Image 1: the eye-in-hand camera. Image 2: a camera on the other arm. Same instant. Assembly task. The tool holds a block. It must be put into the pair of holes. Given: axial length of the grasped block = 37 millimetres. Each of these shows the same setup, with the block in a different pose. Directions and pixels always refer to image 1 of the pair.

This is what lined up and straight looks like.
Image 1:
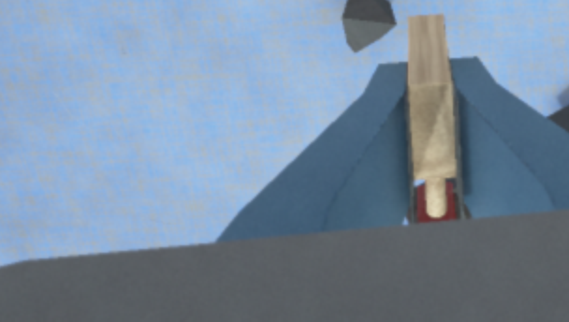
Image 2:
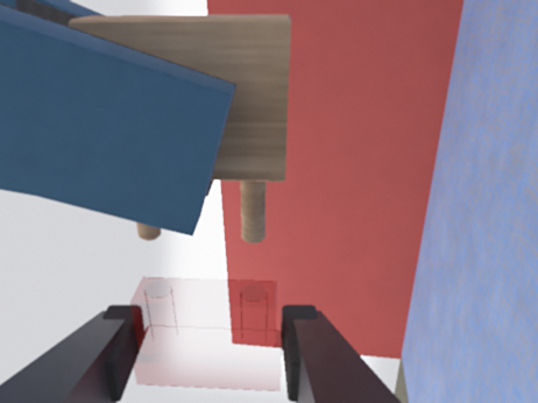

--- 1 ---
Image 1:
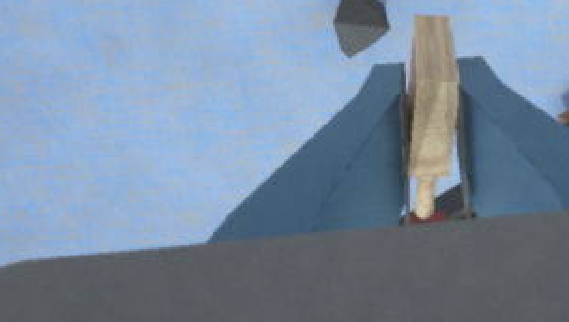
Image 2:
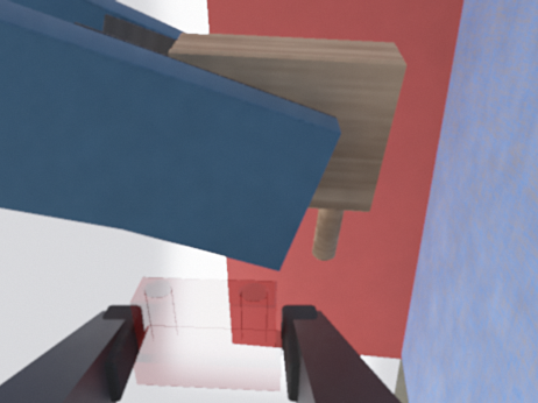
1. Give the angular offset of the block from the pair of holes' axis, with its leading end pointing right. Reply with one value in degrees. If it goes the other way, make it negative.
-9
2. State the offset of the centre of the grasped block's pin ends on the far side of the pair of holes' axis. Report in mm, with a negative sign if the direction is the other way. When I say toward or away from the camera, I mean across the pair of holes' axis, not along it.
+13.7
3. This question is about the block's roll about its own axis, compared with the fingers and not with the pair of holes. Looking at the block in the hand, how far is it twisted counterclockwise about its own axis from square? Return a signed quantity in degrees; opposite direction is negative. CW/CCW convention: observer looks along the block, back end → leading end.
0
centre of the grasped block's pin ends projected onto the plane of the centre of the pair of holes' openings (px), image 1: [425, 215]

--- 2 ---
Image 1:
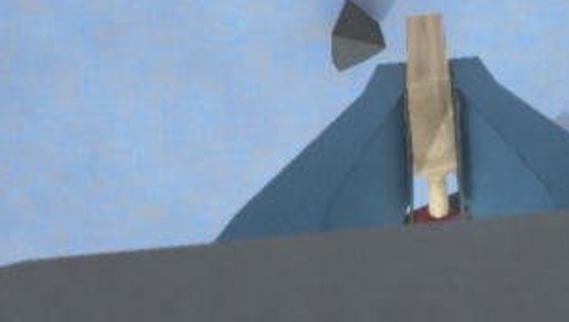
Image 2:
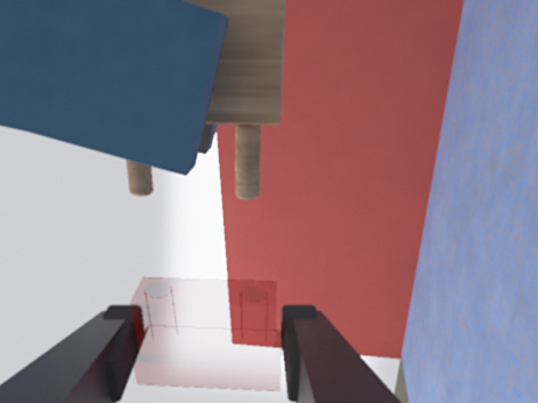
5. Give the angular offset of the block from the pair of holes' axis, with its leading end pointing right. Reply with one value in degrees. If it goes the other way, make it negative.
+8
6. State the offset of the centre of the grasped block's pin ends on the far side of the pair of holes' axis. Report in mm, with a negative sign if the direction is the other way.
-1.4
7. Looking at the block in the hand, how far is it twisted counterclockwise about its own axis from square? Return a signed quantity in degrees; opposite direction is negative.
0
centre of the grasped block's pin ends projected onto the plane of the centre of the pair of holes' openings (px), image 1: [431, 253]
